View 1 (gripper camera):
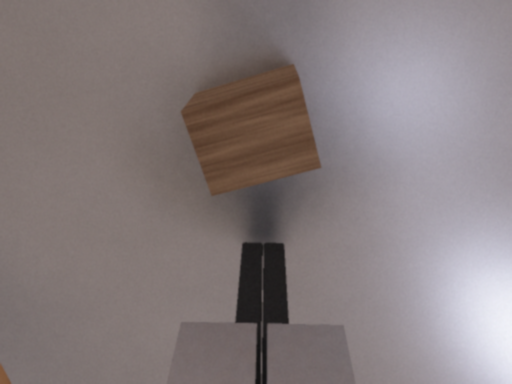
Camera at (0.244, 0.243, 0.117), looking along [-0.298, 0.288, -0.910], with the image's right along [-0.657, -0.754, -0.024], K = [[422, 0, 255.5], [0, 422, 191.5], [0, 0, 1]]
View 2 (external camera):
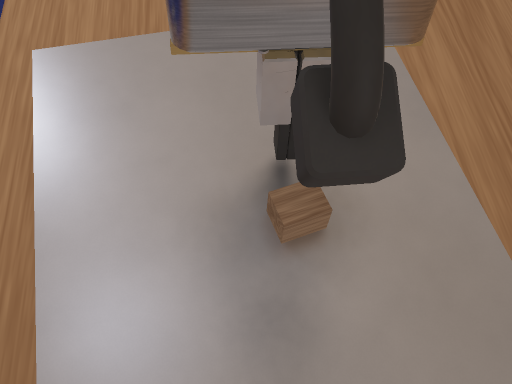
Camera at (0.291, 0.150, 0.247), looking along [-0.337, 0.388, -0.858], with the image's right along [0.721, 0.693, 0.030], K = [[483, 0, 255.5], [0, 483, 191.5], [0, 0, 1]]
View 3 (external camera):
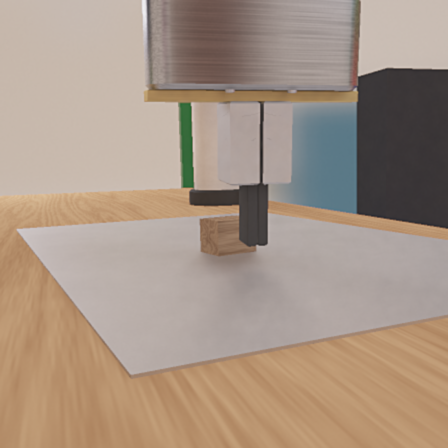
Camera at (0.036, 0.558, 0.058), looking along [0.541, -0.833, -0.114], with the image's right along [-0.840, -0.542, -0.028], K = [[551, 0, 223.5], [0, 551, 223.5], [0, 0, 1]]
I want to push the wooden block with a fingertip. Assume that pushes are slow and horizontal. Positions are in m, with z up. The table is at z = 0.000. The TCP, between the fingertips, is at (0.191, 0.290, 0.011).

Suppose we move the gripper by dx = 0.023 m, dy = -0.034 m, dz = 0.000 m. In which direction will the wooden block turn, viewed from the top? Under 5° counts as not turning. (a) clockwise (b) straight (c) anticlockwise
c
